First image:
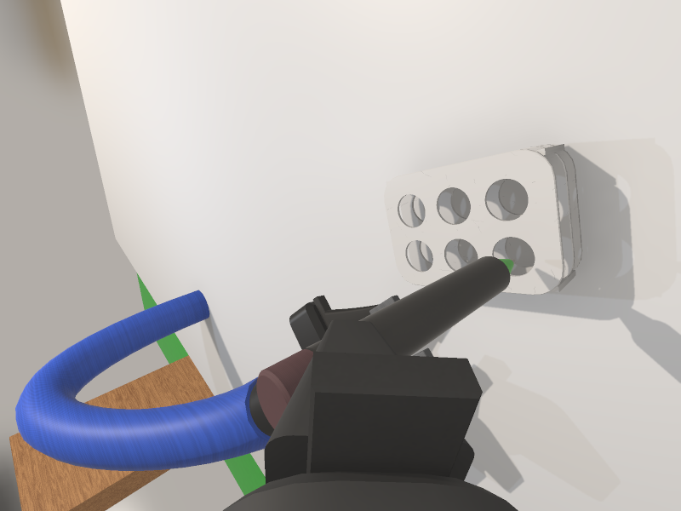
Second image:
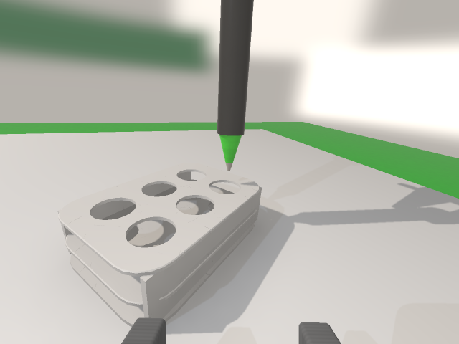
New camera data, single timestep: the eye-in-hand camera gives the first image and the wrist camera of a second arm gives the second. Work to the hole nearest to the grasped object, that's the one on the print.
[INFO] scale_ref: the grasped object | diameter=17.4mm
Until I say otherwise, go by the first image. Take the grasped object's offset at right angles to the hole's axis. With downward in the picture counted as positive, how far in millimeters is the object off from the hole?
-2 mm
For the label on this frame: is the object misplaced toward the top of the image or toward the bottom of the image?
Top
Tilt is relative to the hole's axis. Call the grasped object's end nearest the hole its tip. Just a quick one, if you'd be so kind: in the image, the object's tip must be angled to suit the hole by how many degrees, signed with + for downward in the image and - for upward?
-3°
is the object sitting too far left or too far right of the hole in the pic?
too far right
